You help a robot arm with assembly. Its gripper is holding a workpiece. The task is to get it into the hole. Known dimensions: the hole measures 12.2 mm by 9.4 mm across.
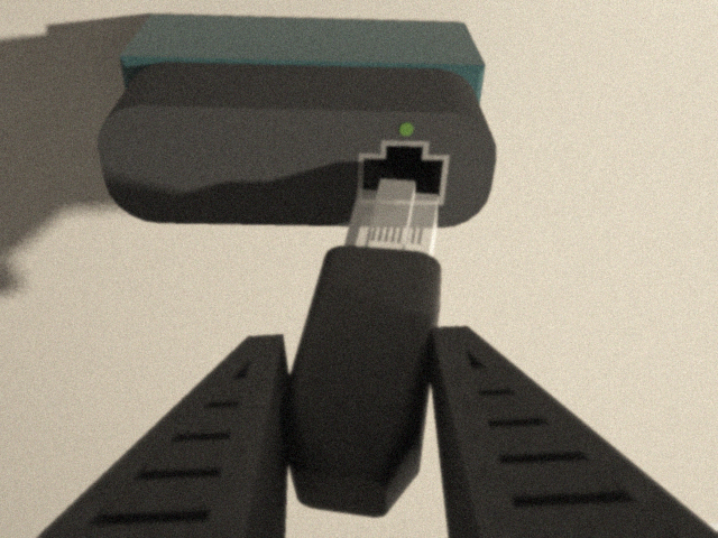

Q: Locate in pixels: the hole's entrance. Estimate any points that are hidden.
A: (402, 179)
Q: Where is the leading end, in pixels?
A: (398, 208)
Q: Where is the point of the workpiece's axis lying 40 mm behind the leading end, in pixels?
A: (349, 446)
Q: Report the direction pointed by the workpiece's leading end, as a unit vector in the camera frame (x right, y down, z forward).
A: [0.17, -0.72, 0.67]
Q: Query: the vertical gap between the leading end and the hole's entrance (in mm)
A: 6 mm
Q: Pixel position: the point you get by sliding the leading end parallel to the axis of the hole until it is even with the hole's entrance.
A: (395, 186)
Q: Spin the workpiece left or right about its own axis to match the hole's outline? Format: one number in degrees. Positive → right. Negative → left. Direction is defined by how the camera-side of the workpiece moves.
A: +4
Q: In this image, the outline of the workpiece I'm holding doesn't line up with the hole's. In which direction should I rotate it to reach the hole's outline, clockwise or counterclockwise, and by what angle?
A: Clockwise, 4°.
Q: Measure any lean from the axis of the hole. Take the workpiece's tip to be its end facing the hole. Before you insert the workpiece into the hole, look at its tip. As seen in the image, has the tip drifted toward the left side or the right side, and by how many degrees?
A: The right side, 13 degrees
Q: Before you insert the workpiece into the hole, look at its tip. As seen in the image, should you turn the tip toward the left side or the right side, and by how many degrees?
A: The left side, 13 degrees
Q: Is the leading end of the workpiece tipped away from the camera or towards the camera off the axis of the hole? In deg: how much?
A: Towards, 9°
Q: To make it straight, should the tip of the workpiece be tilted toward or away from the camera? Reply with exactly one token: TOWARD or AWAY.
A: AWAY
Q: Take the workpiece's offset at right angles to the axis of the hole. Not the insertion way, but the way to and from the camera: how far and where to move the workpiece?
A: 1 mm closer to the camera
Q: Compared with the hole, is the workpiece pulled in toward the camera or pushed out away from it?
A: Pushed out
